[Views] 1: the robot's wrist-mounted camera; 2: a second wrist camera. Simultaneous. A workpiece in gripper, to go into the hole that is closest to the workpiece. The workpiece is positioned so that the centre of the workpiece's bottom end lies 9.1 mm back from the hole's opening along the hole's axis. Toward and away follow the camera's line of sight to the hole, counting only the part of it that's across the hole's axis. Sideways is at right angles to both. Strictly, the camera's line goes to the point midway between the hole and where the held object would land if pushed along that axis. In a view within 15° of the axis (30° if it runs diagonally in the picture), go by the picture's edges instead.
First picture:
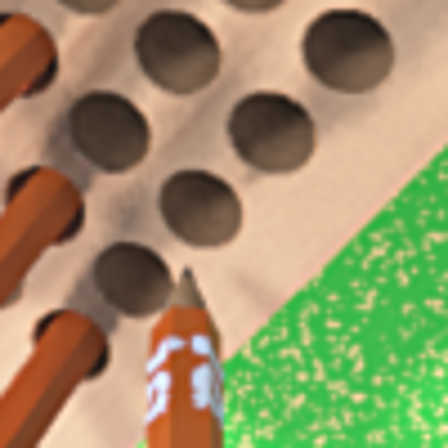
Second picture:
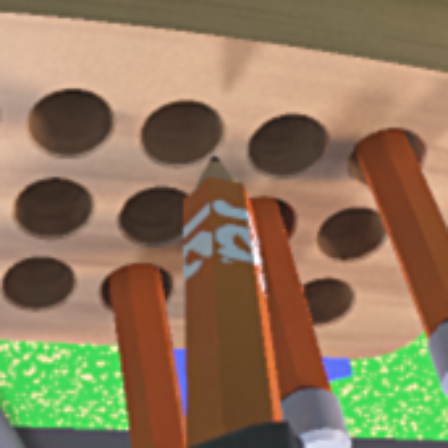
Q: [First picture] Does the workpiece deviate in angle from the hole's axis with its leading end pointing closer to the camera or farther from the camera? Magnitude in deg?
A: 9° farther
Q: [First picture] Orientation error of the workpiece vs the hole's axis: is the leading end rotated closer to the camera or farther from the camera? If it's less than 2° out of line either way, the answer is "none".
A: Farther
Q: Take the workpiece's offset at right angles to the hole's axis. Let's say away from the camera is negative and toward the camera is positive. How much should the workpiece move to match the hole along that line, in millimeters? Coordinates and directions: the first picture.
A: +3 mm
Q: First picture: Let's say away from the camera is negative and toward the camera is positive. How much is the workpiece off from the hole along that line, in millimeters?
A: -3 mm
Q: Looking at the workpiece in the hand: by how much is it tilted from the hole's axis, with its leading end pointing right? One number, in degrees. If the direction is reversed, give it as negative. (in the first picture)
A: -15
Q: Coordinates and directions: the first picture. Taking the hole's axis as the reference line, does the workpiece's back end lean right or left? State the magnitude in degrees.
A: 15° right
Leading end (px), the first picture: x=186, y=269
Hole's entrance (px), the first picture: x=199, y=210
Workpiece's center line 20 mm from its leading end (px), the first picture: x=186, y=353
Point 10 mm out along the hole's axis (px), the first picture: x=176, y=245
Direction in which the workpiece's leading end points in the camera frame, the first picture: [0.02, -0.38, 0.93]
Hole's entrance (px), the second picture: x=182, y=134
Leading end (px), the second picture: x=214, y=158
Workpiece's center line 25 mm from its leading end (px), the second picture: x=221, y=242
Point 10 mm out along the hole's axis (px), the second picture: x=192, y=179
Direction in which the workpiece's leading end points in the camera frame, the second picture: [0.00, -0.62, 0.78]
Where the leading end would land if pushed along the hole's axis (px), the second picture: x=204, y=119
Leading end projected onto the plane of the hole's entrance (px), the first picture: x=207, y=236
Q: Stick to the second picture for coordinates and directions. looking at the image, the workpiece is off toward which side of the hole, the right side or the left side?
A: the right side
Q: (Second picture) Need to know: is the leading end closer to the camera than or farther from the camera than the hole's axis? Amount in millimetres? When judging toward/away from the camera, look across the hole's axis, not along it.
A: 2 mm closer
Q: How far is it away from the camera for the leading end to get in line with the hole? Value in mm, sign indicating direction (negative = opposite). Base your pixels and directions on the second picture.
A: +2
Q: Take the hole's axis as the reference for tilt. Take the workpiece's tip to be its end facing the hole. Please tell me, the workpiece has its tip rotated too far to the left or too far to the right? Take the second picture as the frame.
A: Too far to the right.
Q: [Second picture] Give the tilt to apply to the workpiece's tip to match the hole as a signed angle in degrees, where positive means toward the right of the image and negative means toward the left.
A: -4°
